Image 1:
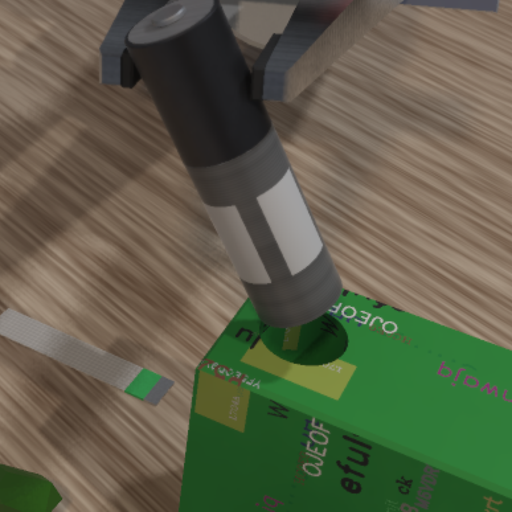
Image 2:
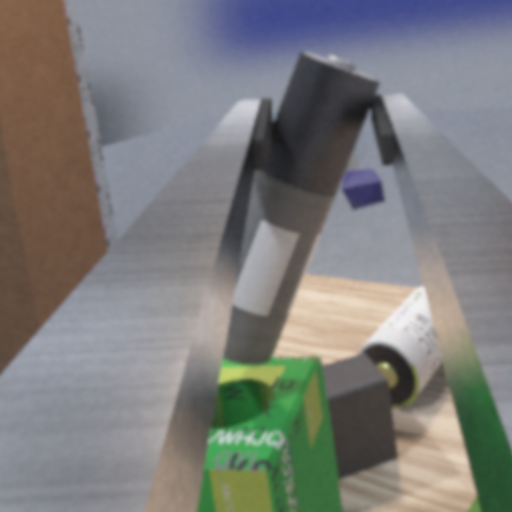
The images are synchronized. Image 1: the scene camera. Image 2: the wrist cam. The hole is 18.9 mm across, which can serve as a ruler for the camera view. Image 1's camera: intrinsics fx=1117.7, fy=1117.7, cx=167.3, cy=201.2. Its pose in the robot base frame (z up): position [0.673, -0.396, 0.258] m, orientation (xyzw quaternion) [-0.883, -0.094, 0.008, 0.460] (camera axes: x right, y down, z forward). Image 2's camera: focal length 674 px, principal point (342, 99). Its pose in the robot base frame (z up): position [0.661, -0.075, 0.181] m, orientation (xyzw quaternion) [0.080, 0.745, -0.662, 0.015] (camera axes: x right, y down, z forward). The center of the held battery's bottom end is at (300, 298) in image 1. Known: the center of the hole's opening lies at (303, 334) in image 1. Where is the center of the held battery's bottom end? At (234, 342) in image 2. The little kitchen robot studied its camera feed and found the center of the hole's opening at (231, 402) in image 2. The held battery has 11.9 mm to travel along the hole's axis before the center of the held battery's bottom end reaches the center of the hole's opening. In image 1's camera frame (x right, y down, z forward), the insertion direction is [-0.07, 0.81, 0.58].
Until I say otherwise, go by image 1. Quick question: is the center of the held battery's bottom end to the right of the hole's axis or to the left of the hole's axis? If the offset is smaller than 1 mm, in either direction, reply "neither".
left
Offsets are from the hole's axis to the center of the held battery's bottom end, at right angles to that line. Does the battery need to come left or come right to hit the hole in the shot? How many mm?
Right, 2.1 mm
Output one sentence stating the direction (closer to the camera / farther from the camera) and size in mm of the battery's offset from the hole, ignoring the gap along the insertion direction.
The battery is 3.2 mm closer to the camera.
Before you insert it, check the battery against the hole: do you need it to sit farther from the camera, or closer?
Farther
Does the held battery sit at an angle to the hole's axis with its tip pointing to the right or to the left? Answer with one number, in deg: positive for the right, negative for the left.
+28.6
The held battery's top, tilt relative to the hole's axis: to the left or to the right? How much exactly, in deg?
left, 28.6 degrees
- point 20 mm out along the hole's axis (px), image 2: (217, 315)
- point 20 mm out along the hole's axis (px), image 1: (317, 260)
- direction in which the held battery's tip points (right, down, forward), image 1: [0.40, 0.80, 0.45]
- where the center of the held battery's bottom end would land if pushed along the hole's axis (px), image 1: (292, 342)
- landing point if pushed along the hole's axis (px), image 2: (241, 392)
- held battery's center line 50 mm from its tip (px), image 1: (203, 90)
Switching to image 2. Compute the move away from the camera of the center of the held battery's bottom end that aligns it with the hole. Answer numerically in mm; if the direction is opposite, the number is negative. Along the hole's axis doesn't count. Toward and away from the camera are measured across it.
-2.8
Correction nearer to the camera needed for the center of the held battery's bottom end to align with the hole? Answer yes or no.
yes
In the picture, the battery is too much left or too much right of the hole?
Too much right
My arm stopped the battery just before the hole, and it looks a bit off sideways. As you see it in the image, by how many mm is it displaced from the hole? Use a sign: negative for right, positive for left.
-2.6 mm
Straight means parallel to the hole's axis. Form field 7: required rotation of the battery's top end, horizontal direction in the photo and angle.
Left, 28.2°
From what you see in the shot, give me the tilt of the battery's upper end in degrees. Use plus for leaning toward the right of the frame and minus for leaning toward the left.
28.2°
